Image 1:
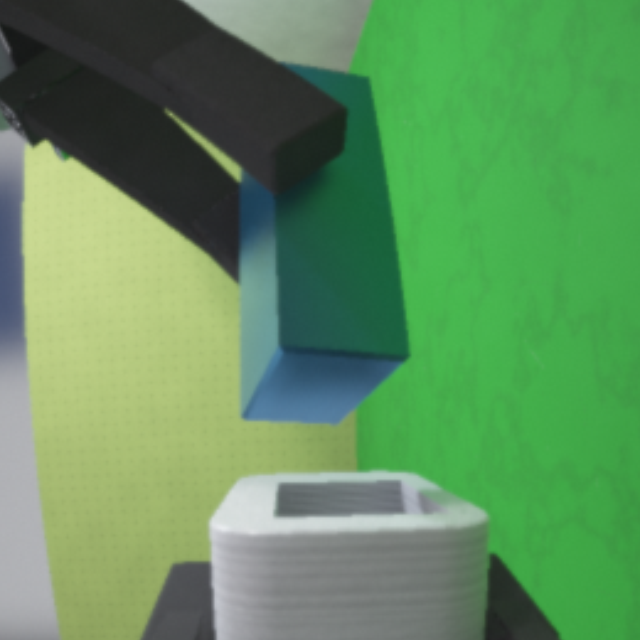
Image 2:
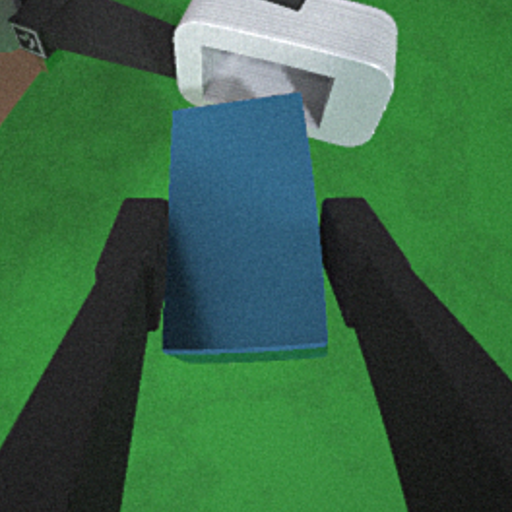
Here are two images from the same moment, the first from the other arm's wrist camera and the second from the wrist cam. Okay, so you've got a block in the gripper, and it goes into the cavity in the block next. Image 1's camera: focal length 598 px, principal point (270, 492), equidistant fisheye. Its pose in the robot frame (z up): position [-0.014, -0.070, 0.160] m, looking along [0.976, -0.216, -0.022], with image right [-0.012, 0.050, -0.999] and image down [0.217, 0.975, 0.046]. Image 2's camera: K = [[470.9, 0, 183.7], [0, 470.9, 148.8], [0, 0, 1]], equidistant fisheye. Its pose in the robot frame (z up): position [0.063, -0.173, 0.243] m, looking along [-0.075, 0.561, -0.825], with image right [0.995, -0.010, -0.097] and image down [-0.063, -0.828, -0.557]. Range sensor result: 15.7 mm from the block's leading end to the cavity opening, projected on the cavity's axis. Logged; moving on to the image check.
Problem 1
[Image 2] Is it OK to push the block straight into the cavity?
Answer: Not yet. Swing the block's rear end 18 degrees to the left and 3 degrees further from the camera, pivoting on its tip. Roll it 14 degrees clockwise, as seen from its rear end. Move the block 2 mm to the right and 5 mm further from the camera. Then push it straight in.
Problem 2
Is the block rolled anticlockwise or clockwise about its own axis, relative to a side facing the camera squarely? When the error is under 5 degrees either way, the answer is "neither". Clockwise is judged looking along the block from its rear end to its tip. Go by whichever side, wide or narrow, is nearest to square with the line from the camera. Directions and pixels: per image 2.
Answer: anticlockwise
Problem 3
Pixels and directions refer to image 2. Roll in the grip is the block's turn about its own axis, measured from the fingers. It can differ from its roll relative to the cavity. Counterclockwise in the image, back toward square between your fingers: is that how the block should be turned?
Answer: No
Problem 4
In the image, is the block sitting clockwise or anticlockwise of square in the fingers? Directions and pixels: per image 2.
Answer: anticlockwise
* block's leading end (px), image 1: (315, 394)
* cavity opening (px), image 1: (349, 495)
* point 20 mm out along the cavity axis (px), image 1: (347, 366)
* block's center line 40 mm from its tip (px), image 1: (303, 185)
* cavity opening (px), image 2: (263, 89)
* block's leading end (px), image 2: (242, 120)
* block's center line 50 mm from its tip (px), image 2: (249, 325)
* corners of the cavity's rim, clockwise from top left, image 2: (200, 45), (335, 77), (318, 129), (202, 99)
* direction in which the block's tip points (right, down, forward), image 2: [0.03, -0.84, 0.54]
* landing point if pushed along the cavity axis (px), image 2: (258, 75)
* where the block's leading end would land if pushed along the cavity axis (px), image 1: (317, 498)
